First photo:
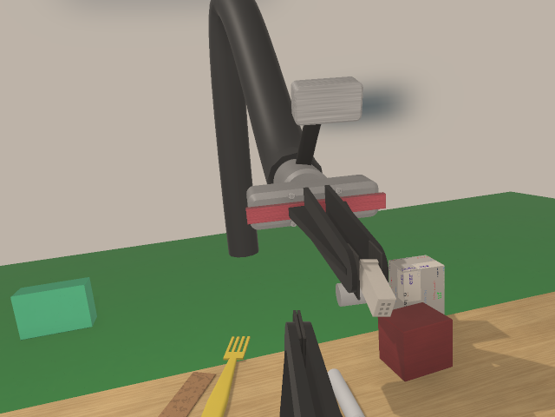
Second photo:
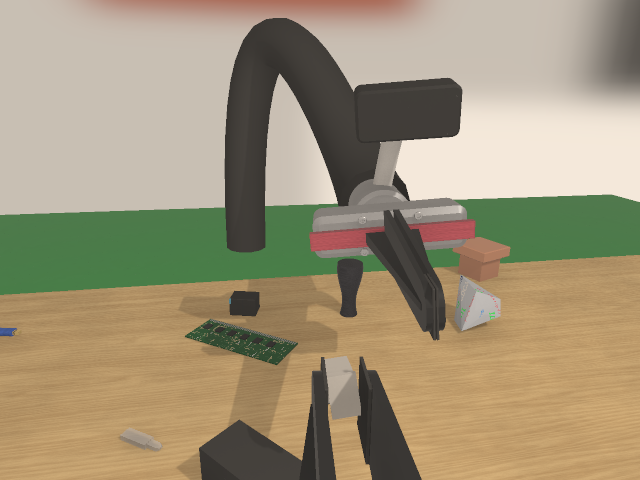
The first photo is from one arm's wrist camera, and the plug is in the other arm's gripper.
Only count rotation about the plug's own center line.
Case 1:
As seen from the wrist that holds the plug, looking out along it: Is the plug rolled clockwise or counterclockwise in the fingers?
Counterclockwise
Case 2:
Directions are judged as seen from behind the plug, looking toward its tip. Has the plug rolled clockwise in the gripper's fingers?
No
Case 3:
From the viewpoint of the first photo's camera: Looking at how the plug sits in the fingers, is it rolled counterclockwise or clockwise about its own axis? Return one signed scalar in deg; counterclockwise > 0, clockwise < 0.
-8.3
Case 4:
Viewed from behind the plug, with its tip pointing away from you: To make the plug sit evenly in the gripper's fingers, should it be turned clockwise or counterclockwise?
Clockwise
